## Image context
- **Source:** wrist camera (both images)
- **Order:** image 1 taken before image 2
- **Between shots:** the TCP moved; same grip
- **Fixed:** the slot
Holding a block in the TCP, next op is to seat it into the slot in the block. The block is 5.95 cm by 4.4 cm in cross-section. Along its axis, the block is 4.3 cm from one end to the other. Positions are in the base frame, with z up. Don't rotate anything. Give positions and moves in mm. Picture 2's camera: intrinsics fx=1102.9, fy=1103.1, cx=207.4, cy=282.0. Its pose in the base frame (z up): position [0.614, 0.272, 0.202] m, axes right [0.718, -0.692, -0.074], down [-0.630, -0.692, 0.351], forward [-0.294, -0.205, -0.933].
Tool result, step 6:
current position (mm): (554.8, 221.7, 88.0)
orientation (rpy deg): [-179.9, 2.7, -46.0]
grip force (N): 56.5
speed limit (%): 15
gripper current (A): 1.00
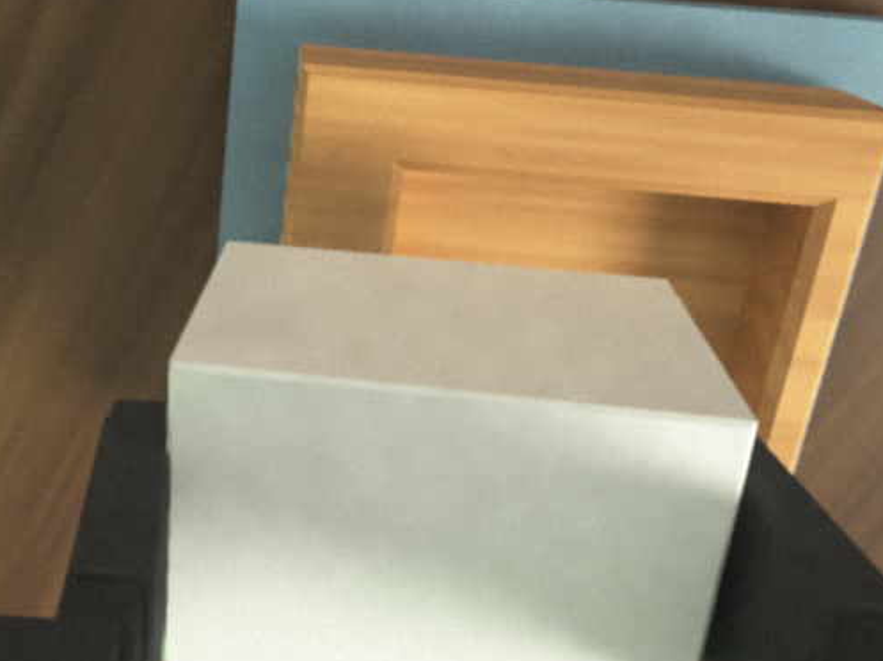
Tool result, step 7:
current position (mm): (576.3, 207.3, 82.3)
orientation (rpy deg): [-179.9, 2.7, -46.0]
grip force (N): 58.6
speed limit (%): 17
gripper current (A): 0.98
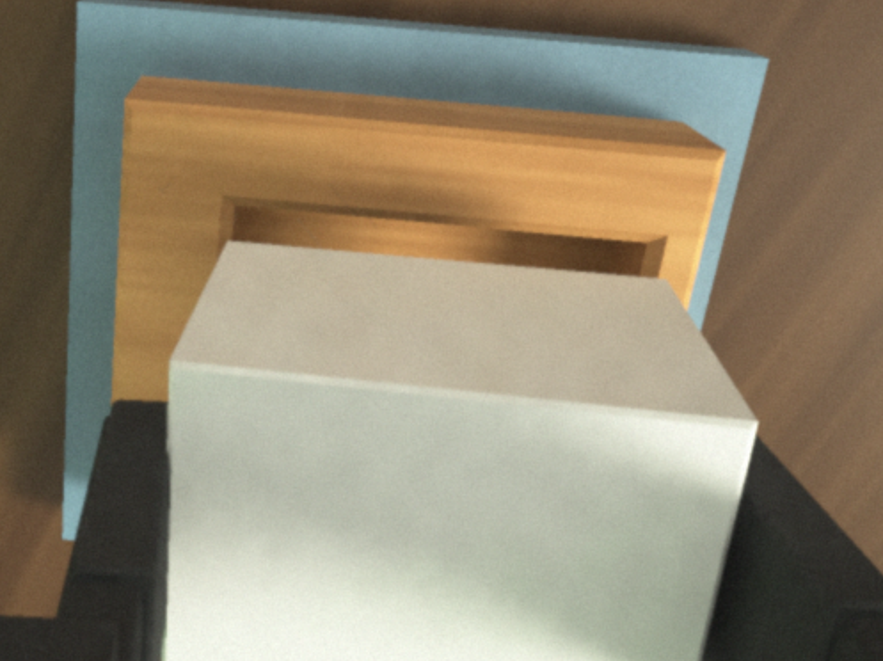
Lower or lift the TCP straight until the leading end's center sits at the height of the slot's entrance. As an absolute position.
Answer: (576.3, 207.3, 71.2)
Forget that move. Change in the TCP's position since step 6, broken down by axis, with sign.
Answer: (21.5, -14.4, -5.7)
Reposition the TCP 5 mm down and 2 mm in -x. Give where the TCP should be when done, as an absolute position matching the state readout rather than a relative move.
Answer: (574.3, 207.3, 77.3)
